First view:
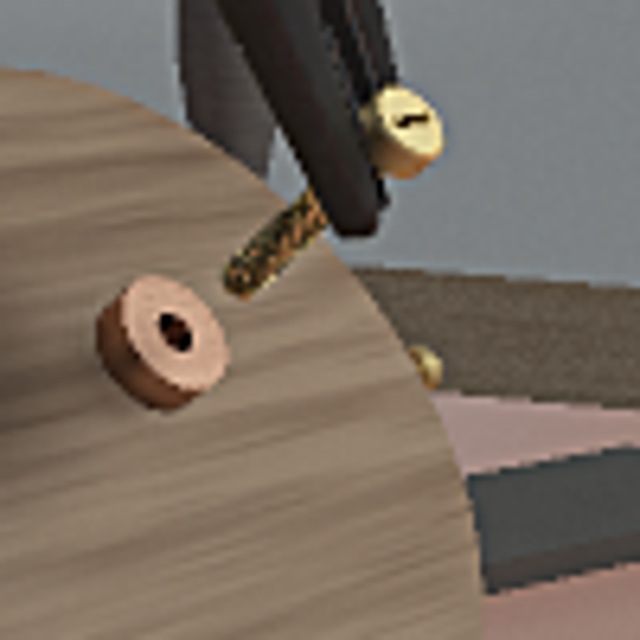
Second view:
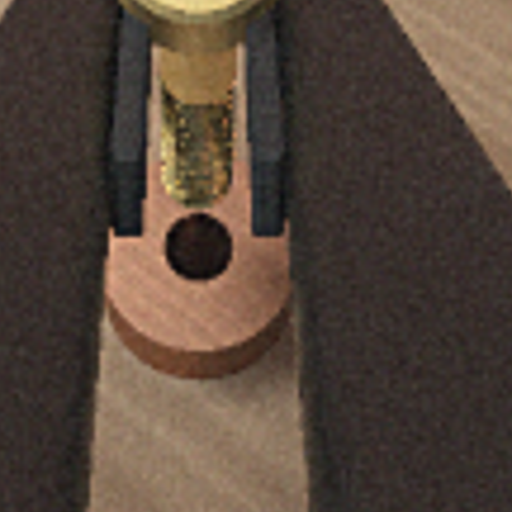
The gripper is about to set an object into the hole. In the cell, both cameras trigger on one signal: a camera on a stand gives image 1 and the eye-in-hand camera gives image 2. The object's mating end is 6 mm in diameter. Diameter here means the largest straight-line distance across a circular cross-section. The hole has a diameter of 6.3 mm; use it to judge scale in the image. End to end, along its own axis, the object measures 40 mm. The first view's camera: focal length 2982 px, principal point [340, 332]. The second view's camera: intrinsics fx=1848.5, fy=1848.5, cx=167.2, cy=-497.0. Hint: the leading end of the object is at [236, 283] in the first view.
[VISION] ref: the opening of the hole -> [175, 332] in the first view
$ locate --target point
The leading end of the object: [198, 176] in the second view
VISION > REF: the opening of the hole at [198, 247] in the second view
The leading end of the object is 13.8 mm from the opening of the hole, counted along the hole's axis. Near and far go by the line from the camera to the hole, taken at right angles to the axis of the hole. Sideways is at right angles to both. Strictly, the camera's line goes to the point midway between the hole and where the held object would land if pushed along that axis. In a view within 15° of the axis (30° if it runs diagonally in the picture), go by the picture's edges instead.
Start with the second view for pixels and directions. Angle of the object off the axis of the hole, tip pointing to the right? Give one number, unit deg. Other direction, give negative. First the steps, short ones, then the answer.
Tip at [198, 176]
20 mm back along its center line: [197, 70]
If it were straight, that would be at [197, 58]
The difference has a component of 0.7 px to the right
At about 13.04 px/mm, that's 0.7 / 13.04 = 0.1 mm
Its back end leans asin(0.1 / 20) = 0° that way
So: 0
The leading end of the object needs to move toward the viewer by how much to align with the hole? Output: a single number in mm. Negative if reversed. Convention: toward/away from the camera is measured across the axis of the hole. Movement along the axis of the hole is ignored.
0.1
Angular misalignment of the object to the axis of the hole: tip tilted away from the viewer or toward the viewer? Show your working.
If it were straight, the object would be seen about 25° from end-on
It's seen about 22° from end-on
Its back end leans 25 - 22 = 3° toward the viewer, so its tip points away from the viewer
So: away
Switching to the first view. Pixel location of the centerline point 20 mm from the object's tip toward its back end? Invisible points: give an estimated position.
[322, 203]
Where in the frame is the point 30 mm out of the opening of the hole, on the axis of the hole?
[309, 222]
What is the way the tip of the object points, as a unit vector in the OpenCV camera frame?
[-0.59, 0.52, 0.61]
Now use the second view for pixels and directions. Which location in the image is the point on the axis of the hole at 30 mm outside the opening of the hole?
[197, 83]
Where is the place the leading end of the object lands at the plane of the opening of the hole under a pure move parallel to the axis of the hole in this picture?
[198, 246]
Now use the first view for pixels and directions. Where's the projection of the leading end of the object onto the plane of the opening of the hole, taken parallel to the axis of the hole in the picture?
[175, 332]
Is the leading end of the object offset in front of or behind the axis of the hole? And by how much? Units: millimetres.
0.0 mm
